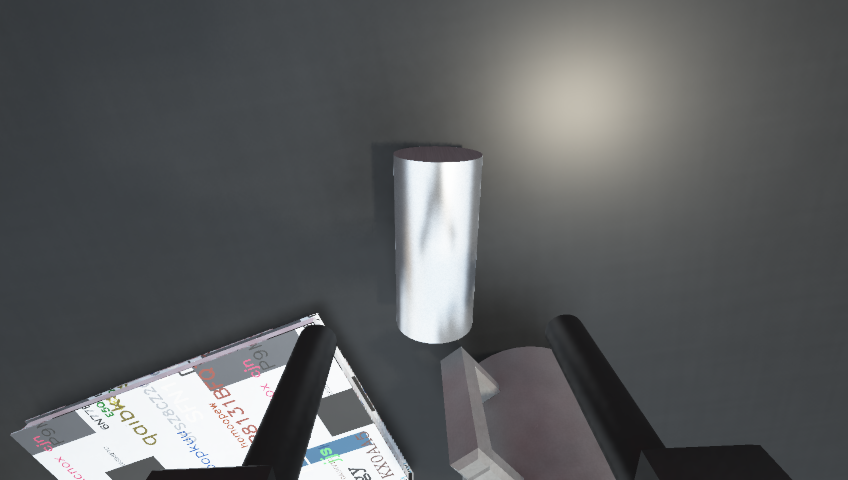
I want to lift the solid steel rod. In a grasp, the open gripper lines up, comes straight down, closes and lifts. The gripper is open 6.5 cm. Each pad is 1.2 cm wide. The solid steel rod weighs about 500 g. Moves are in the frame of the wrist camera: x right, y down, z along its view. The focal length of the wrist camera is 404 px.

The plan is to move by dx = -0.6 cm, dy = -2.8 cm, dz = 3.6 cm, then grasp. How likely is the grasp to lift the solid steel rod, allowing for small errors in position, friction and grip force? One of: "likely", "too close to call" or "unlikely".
too close to call

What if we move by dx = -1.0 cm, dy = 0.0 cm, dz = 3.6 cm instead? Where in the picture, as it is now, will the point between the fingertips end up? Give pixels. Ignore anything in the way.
(412, 312)

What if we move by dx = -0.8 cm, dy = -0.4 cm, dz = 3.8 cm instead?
(417, 301)

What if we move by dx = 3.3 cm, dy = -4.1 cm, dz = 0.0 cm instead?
(545, 201)
